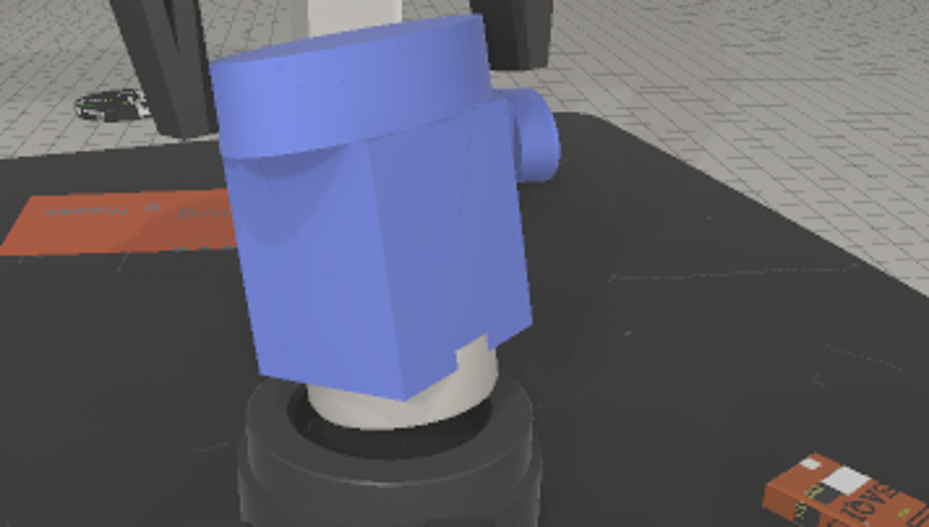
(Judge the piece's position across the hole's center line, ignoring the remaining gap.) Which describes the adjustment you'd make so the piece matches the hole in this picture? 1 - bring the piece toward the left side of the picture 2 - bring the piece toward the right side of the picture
1
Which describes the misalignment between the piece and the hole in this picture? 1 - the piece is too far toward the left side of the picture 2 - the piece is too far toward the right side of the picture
2
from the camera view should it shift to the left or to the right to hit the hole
to the left
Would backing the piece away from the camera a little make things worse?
No
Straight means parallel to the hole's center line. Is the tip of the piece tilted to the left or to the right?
The tip is tilted to the right.
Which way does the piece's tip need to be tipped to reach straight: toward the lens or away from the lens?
Away from the lens, by 7°.
